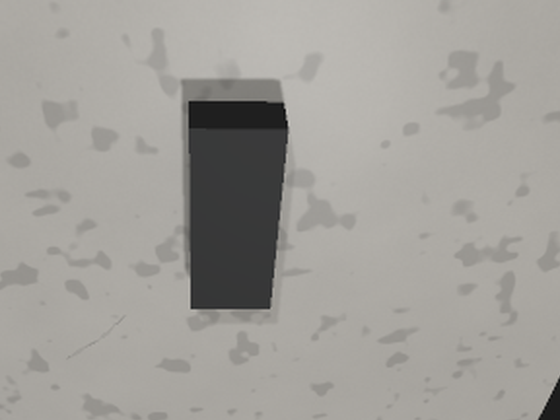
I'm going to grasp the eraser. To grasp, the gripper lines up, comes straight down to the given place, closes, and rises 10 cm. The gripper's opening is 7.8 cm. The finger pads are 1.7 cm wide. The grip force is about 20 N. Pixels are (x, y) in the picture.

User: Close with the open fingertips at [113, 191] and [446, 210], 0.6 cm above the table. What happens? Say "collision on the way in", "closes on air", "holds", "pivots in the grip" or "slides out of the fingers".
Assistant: holds
